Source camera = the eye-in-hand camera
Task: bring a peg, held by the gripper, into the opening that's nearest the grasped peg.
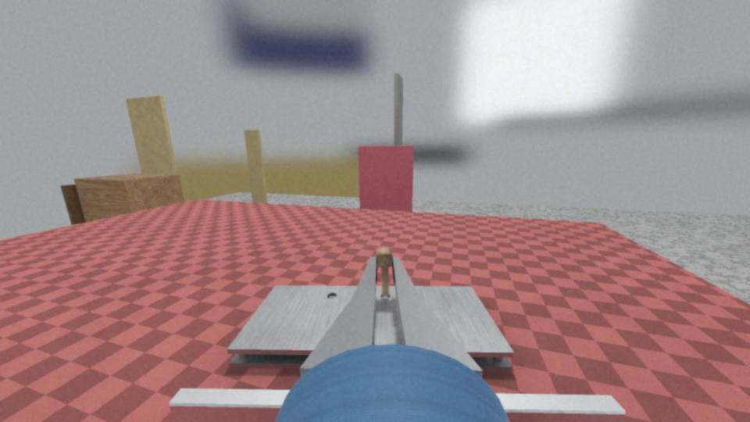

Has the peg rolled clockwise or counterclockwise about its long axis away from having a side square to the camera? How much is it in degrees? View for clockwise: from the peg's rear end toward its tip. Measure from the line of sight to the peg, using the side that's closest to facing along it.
Can't tell exactly from this view: probably between 23.0 degrees clockwise and 20.0 degrees counterclockwise. I'd look again from closer, or from another side.
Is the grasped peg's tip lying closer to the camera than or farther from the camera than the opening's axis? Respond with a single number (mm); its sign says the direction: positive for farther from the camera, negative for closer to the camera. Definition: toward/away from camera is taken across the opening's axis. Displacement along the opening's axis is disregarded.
-1
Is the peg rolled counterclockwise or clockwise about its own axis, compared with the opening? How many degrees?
Unclear from this view: probably between 8.0 degrees clockwise and 36.0 degrees counterclockwise. I'd look again from closer, or from another side.
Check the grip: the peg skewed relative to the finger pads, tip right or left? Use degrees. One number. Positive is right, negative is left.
0.9
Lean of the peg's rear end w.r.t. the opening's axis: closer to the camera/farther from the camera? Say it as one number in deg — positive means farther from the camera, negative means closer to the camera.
0.0
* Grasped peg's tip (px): [385, 294]
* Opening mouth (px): [385, 295]
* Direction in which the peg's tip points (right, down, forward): [0.03, 0.97, 0.23]
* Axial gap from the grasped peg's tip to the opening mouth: 2 mm
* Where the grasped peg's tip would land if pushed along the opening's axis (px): [385, 296]
